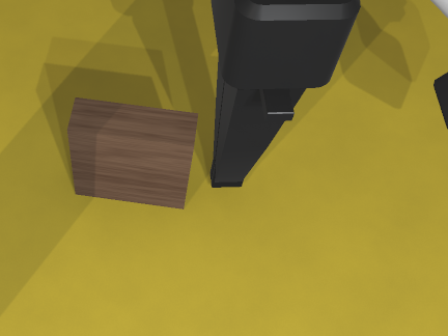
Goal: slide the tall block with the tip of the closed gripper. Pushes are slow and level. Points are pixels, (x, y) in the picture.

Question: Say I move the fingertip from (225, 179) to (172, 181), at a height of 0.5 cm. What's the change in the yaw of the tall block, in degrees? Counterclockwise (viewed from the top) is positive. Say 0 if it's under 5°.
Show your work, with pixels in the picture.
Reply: In the picture, it goes mostly left.
The center of mass is at (132, 156). Projected to the push's height, it's at (132, 182).
The push's line passes through the center of mass.
Pushing left, through the center of mass, slides it with almost no turn.
Answer: 0
